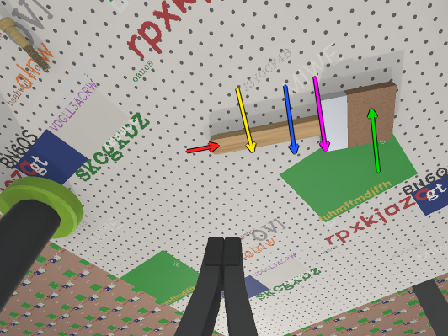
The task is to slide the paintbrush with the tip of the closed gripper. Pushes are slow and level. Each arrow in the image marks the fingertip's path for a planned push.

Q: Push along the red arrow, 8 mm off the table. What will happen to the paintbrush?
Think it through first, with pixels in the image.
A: The push goes from (187, 151) to (217, 145).
In the image, it goes mostly right.
The center of mass is at (320, 124).
The push's line passes through the center of mass.
Pushing right, through the center of mass, slides it with almost no turn.
Answer: It slides along with almost no turn.
